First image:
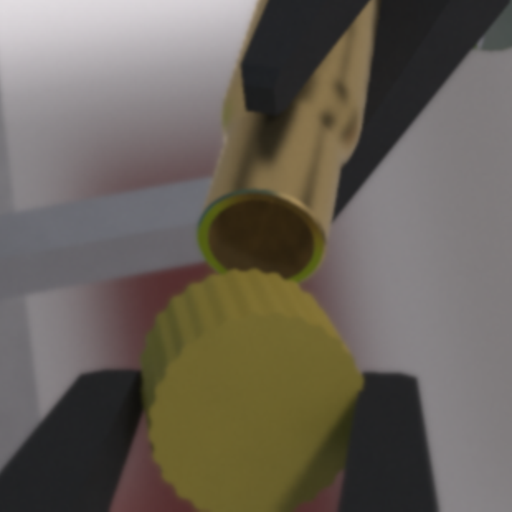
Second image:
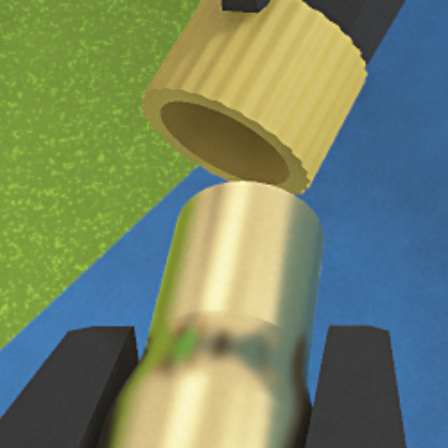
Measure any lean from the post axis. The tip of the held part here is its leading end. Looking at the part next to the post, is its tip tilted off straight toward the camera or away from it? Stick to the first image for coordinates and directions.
Its tip is tilted off away from the camera.
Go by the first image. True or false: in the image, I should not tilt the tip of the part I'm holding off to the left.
True
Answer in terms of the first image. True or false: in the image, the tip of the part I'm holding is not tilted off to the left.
False
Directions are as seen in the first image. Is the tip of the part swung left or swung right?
It's swung left.
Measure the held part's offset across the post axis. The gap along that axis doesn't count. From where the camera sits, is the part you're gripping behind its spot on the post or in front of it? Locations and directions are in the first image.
Behind
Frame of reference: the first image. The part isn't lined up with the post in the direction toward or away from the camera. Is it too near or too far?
Too far
